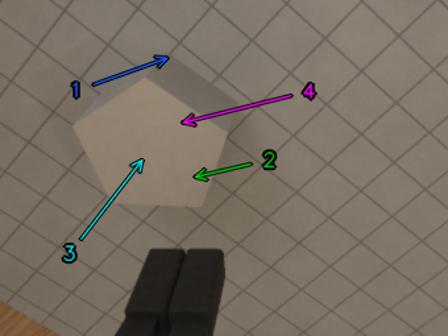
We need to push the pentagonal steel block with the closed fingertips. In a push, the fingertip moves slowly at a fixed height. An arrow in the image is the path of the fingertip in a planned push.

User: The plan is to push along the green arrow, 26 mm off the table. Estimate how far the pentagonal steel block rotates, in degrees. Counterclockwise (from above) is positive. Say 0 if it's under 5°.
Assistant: -19
